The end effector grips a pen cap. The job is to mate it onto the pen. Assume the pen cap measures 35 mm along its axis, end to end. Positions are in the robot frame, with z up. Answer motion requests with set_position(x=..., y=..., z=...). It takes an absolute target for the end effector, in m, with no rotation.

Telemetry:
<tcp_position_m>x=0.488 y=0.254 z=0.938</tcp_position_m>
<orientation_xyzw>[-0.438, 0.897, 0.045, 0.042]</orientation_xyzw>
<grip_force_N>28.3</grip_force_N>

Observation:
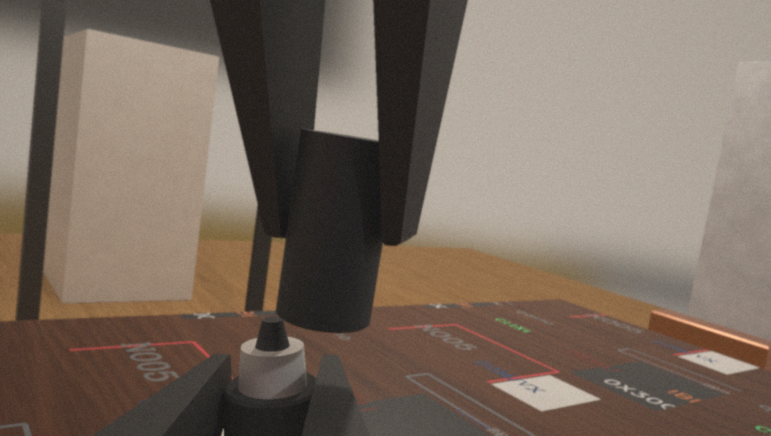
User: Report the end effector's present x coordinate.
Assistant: 0.488 m
